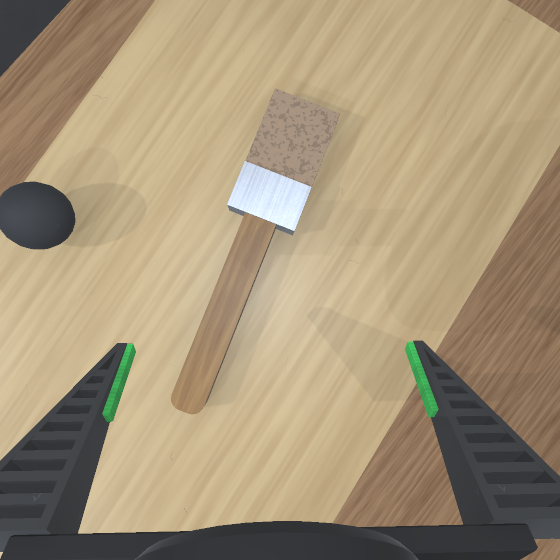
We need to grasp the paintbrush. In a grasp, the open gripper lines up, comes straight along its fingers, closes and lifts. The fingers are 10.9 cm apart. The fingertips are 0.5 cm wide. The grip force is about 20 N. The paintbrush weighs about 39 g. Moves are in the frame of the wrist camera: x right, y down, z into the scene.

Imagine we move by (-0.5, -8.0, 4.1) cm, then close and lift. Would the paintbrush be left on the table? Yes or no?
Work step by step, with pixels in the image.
Open fingertips: (157, 175) and (370, 177)
Their height above the table: 2.4 cm
Way in: clear.
Between the pads: nothing. They close 1.3 cm short of it.
Answer: Yes
